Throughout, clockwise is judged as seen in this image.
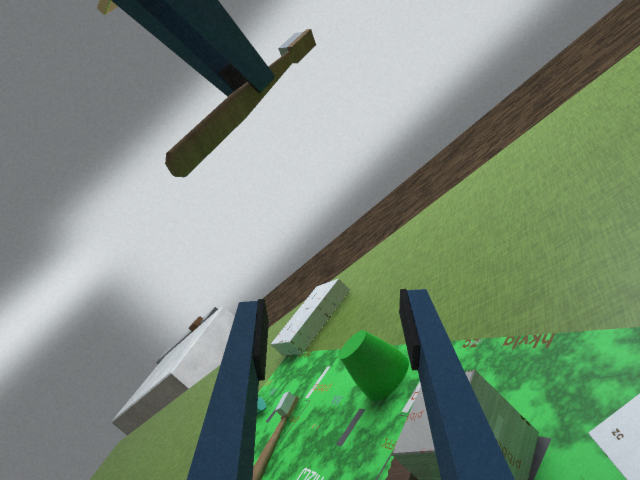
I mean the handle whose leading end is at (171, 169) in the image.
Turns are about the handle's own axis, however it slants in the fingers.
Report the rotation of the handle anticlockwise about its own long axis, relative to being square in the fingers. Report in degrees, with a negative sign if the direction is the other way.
-30
